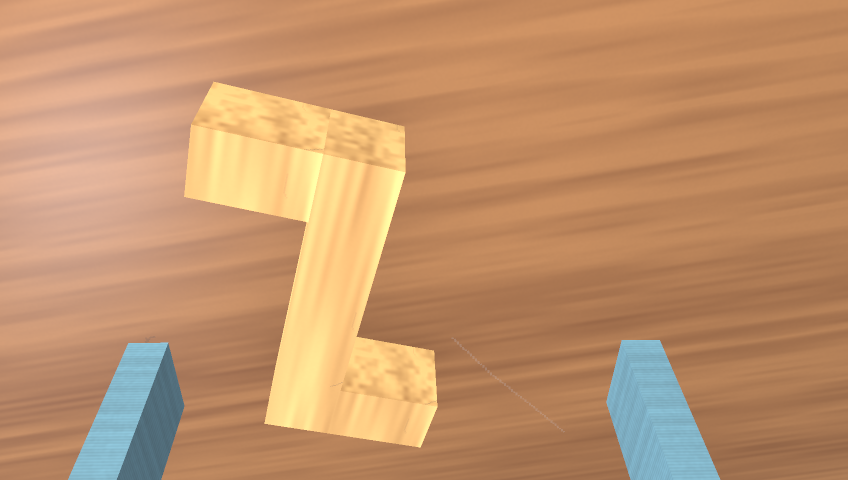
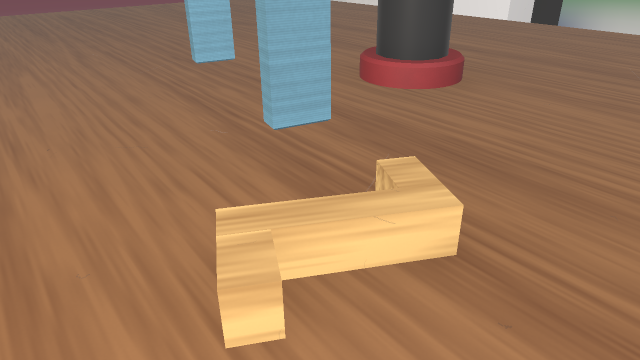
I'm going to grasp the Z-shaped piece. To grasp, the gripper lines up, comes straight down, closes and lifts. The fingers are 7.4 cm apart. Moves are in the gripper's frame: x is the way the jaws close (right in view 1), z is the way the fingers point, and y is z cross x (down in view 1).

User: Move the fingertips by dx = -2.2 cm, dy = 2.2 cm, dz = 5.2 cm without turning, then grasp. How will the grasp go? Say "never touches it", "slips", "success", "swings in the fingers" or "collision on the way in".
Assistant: success

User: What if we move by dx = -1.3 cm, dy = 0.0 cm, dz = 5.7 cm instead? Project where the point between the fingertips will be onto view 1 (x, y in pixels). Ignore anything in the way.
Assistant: (342, 194)

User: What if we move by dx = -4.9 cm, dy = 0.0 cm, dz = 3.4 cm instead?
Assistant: (161, 253)

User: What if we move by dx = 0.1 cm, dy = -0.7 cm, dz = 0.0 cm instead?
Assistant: (403, 341)

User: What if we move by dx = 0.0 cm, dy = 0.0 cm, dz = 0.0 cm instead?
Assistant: (397, 371)
